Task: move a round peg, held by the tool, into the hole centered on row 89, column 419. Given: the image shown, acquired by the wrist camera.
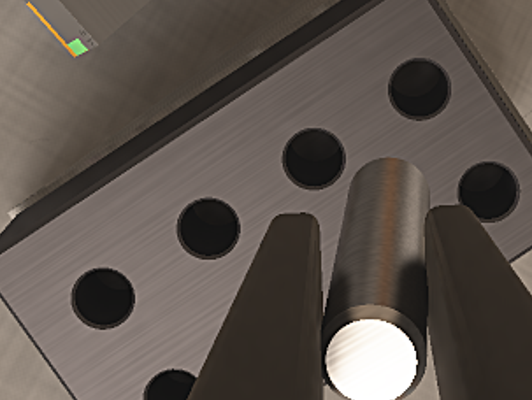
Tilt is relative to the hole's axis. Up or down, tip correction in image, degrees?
Down 5°
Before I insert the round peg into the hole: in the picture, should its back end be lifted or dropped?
Lifted
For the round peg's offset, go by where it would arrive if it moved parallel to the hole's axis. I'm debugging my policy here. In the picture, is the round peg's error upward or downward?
Upward
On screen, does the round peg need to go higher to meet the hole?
No
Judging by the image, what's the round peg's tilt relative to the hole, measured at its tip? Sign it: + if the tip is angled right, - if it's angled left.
5°
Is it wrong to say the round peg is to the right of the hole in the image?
Yes
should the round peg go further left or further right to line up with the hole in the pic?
further right
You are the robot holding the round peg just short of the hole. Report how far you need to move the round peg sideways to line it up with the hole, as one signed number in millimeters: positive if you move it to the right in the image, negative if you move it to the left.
+8.8 mm
